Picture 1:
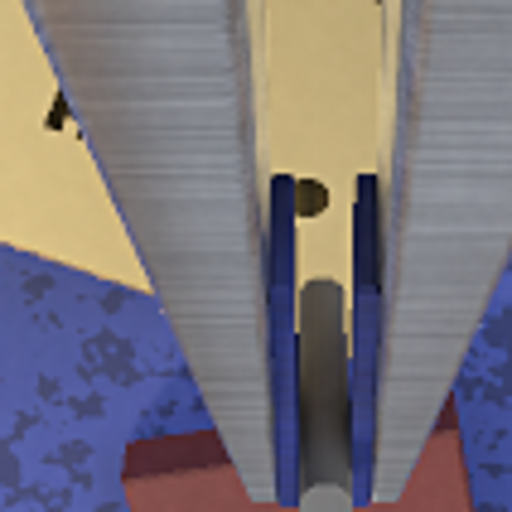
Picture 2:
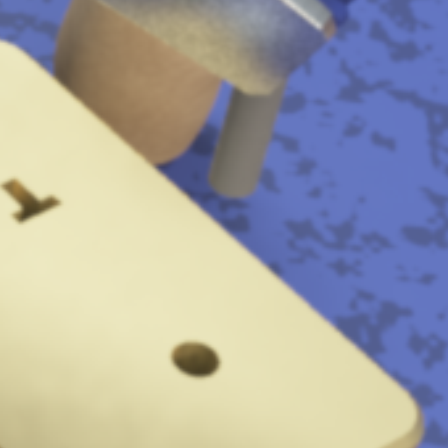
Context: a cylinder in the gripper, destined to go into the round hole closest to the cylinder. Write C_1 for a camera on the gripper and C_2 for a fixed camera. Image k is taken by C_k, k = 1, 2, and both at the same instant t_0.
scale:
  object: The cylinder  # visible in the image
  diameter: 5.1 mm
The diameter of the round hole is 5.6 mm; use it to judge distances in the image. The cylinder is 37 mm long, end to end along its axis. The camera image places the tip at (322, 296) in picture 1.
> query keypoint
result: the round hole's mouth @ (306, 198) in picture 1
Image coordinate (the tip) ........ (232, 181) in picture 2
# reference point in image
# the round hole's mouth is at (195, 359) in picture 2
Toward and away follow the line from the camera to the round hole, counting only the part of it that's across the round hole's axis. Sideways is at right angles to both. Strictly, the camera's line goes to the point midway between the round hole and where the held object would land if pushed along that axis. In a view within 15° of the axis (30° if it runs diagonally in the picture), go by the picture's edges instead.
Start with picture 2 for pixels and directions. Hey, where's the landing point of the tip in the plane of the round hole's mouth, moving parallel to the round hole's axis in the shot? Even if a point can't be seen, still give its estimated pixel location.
(185, 342)
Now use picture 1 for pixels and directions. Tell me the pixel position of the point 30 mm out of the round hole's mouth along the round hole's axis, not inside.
(306, 334)
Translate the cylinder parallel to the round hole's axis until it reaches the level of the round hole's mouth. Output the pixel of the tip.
(321, 183)
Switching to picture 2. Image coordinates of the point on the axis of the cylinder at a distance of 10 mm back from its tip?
(252, 110)
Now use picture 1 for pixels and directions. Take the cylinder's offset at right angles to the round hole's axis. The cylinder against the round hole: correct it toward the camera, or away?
away
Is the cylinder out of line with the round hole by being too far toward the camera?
Yes
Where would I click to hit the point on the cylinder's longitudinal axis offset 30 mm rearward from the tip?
(325, 461)
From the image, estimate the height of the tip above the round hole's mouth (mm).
26 mm
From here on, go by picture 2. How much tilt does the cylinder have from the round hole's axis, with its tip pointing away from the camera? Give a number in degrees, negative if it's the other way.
-0.4
